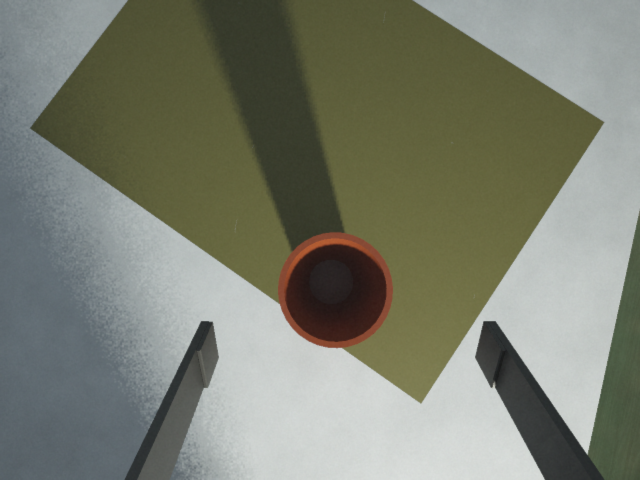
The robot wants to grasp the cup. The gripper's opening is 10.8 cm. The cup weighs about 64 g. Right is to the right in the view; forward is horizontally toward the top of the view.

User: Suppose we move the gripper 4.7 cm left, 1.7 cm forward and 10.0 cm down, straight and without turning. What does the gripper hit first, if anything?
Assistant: The cup

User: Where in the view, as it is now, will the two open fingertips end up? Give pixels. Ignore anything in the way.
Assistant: [192, 285] and [347, 285]

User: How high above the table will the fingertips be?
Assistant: 6.7 cm

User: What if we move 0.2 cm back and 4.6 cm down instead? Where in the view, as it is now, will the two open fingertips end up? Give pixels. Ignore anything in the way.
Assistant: [241, 325] and [441, 325]

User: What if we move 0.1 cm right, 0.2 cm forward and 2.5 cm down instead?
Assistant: [233, 323] and [456, 323]

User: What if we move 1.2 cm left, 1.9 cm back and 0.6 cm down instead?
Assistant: [191, 380] and [444, 380]

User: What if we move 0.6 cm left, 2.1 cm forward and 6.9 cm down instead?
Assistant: [241, 282] and [419, 281]
